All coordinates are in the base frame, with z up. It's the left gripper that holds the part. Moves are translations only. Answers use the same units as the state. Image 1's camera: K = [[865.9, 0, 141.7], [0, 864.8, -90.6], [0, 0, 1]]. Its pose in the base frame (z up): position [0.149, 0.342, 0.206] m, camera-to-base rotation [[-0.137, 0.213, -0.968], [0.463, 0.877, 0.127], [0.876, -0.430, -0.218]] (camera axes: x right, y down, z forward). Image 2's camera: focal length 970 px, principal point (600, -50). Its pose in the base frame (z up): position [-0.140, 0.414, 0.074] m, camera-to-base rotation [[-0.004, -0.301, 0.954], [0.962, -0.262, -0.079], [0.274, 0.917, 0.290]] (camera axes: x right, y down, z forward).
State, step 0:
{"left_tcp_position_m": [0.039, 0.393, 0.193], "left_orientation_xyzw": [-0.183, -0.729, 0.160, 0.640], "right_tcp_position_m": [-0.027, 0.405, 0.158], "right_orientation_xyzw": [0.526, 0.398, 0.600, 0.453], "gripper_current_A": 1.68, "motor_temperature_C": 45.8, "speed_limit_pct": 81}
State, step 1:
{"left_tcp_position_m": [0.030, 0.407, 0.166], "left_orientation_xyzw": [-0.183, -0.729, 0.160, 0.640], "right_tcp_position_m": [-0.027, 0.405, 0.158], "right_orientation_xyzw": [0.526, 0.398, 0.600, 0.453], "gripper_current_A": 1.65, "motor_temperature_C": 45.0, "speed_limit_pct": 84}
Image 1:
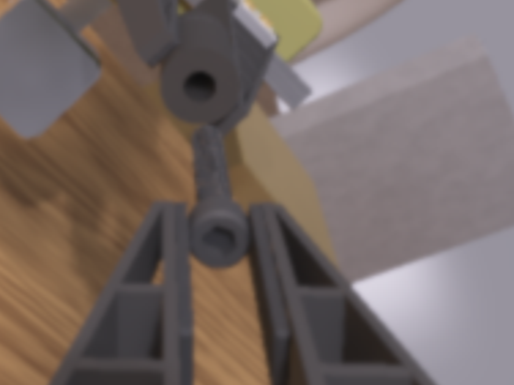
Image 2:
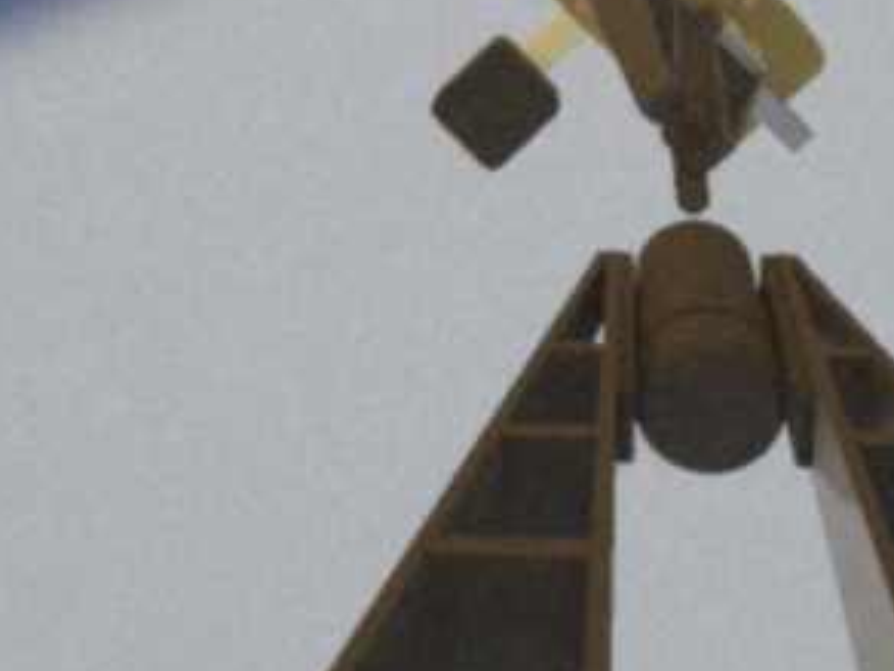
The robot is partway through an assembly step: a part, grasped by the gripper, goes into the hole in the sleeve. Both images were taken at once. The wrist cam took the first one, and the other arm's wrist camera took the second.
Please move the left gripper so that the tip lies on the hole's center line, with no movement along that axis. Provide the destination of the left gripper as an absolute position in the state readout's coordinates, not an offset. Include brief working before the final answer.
Now at [0.030, 0.407, 0.166]
Move by [0.000, -0.002, 0.001]
x: 0.030 + 0.000 = 0.030
y: 0.407 - 0.002 = 0.405
z: 0.166 + 0.001 = 0.167
Final answer: [0.030, 0.405, 0.167]

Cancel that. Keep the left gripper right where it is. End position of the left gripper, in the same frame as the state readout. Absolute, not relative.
[0.030, 0.407, 0.166]
